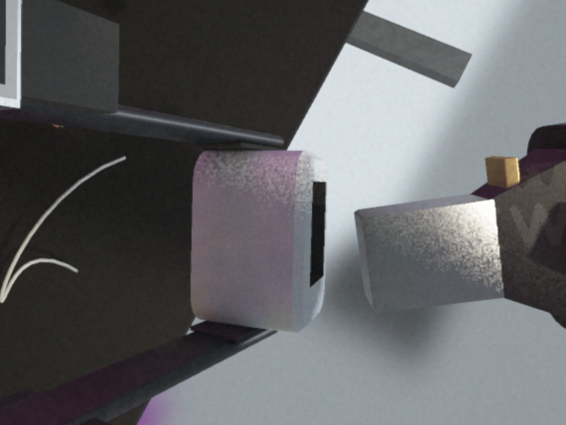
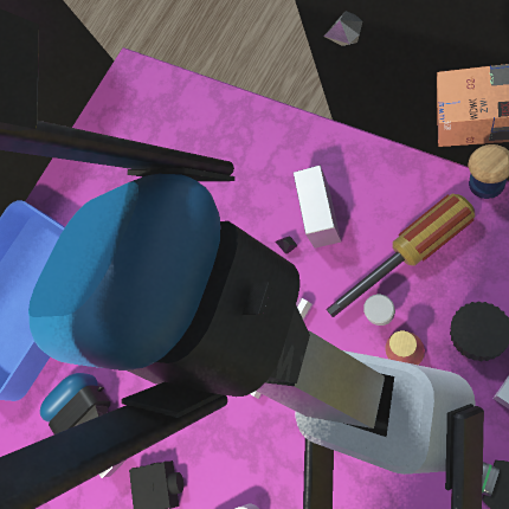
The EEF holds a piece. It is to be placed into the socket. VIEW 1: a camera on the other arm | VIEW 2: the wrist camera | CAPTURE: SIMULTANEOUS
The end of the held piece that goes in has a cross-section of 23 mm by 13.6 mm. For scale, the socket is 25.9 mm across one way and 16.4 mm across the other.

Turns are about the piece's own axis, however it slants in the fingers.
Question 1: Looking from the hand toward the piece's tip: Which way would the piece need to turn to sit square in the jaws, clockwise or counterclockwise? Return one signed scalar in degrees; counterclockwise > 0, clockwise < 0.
-11
